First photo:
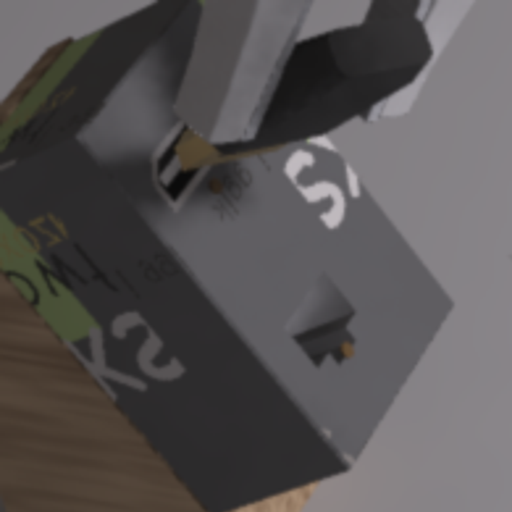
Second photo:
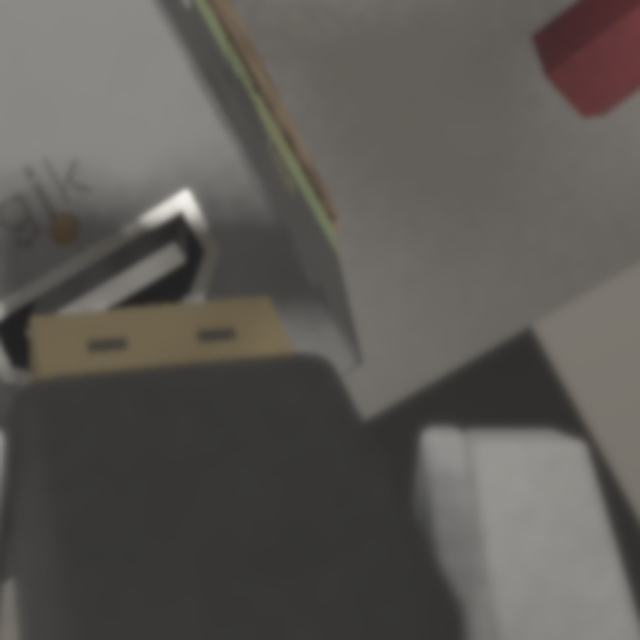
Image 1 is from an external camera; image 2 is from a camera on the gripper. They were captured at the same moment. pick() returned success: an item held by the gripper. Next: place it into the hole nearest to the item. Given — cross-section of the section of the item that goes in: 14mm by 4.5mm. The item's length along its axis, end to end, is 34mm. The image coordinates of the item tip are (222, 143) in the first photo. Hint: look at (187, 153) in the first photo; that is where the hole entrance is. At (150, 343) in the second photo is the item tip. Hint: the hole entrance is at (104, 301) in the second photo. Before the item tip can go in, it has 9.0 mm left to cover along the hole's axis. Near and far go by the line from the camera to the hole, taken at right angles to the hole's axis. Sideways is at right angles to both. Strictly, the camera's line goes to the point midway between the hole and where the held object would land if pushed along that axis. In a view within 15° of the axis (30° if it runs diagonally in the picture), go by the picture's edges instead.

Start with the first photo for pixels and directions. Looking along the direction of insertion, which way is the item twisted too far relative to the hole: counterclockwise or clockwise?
clockwise

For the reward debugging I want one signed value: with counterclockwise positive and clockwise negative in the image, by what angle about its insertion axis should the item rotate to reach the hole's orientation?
30°

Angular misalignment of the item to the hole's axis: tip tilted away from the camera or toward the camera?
away

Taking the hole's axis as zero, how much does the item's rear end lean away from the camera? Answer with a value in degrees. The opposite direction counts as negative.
-10

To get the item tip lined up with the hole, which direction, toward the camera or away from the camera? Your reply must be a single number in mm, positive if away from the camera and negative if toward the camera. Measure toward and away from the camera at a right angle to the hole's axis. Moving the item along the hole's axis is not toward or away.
4

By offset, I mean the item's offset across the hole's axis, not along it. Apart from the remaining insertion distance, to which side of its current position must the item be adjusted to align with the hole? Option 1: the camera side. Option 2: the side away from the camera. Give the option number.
2

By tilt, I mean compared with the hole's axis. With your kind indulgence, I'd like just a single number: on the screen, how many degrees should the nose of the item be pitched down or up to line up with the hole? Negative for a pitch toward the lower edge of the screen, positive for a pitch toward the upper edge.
+5°

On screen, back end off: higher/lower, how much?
Higher, 5°
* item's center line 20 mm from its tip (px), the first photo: (314, 86)
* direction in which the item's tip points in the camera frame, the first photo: [-0.67, 0.22, 0.71]
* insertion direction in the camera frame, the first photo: [-0.80, 0.21, 0.57]
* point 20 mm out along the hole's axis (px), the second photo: (75, 466)
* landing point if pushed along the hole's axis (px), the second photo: (156, 281)
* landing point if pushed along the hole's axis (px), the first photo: (172, 165)
